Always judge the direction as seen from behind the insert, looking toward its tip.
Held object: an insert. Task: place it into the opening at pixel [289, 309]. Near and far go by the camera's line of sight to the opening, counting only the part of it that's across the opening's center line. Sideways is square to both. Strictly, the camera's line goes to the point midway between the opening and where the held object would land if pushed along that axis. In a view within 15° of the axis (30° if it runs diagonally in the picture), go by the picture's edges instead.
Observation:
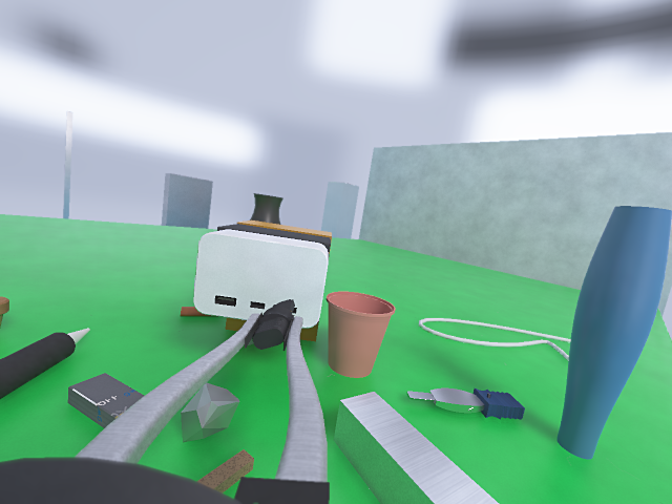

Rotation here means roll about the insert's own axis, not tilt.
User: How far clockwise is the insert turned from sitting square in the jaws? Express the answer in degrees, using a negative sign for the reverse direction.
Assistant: -21

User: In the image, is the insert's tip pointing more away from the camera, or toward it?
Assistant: Away

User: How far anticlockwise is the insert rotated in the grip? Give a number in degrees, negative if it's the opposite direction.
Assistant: 21
